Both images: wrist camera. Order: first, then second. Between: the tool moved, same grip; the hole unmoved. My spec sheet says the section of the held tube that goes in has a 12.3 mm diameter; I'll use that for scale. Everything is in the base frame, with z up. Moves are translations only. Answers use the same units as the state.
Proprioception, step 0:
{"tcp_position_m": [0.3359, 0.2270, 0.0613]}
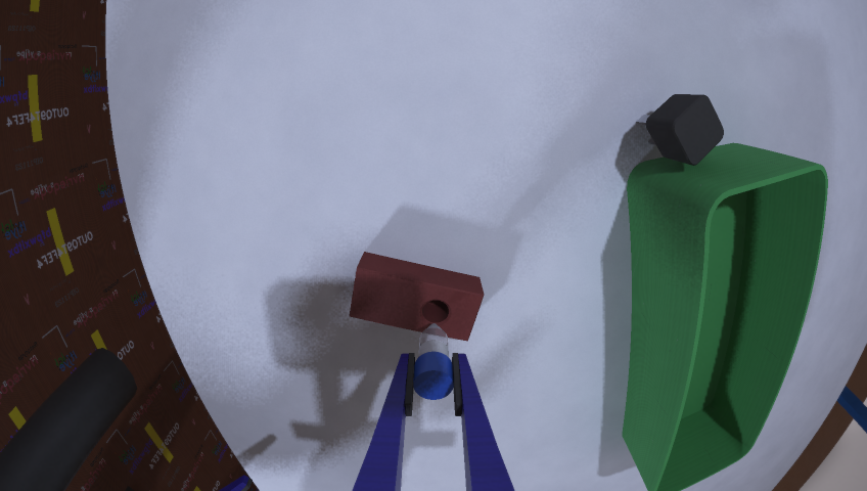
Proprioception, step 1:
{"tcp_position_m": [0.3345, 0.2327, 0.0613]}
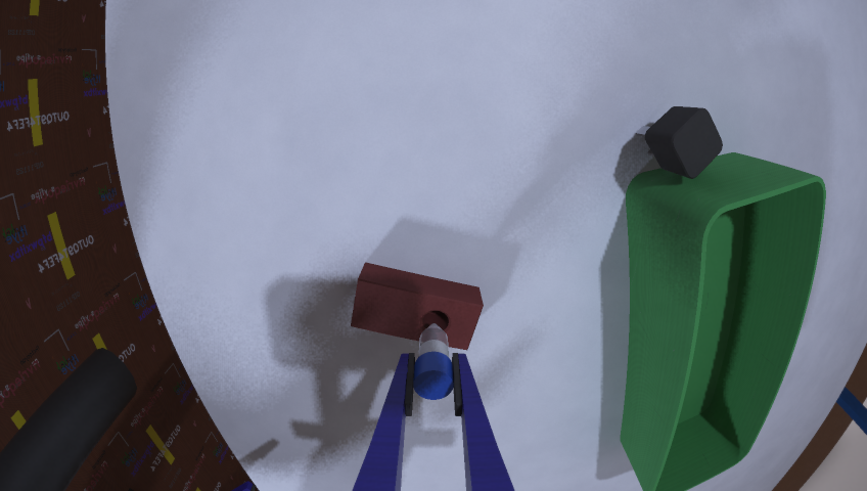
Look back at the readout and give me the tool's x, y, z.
[0.3345, 0.2327, 0.0613]
